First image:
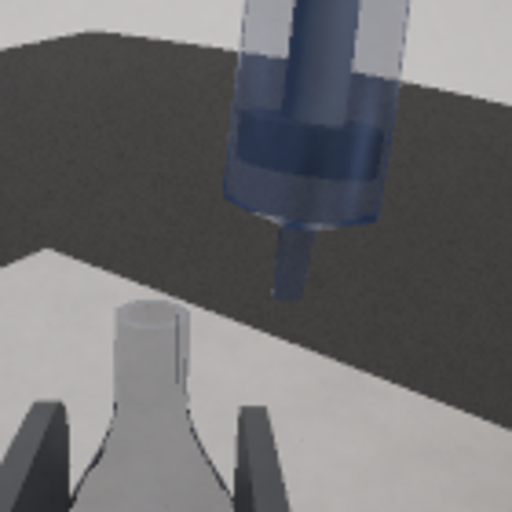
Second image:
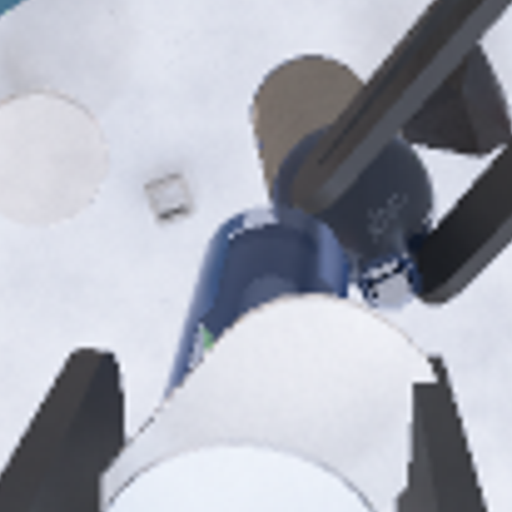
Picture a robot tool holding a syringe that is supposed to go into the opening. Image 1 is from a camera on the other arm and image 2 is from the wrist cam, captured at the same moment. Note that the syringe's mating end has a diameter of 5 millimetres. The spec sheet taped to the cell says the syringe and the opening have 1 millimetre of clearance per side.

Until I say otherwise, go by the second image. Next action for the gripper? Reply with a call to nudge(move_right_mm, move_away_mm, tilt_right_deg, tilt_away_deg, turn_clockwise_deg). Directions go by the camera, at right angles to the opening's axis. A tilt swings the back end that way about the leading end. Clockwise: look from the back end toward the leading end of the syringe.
nudge(14.8, 12.3, 6, 2, 0)
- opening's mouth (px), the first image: (151, 313)
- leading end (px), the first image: (286, 297)
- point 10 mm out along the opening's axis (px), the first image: (151, 241)
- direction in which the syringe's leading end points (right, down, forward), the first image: [-0.09, 0.93, 0.36]
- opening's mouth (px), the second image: (390, 283)
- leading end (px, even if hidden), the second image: (277, 245)
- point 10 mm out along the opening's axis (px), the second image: (401, 307)
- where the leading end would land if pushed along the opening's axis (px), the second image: (277, 245)
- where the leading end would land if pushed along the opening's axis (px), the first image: (286, 299)
